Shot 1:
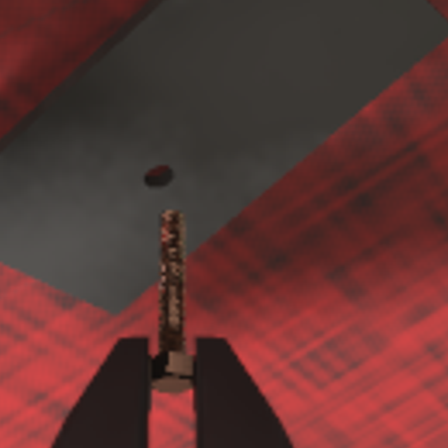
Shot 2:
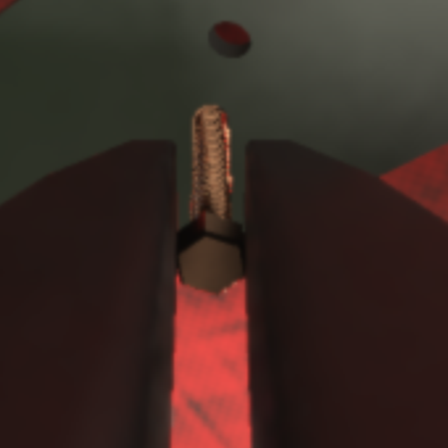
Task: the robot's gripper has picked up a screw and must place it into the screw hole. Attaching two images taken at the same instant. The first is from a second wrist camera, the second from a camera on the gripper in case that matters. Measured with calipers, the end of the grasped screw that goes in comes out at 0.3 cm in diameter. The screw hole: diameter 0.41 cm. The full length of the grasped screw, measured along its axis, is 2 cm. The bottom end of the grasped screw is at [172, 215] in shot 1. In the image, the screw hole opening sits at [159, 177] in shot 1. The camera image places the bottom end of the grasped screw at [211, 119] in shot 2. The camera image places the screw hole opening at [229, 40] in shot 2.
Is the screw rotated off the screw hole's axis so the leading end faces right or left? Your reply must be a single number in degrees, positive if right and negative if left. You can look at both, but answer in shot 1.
15.5
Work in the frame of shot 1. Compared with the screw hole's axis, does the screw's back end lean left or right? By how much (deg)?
left, 15.5 degrees
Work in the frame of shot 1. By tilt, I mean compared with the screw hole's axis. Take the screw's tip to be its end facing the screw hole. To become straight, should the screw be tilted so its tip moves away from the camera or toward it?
It should be tilted so its tip moves away from the camera.
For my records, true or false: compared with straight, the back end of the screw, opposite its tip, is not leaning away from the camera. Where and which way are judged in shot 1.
False
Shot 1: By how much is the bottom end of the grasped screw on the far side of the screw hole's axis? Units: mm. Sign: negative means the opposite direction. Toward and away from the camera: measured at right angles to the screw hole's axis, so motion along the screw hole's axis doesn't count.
-2.4
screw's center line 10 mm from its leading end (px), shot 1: [172, 296]
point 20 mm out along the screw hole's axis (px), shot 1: [200, 309]
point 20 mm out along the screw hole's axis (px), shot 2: [169, 192]
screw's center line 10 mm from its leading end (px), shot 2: [211, 185]
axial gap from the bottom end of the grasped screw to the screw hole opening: 8.5 mm
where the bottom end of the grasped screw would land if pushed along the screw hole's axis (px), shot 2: [233, 61]
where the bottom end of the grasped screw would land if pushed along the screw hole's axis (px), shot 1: [156, 164]
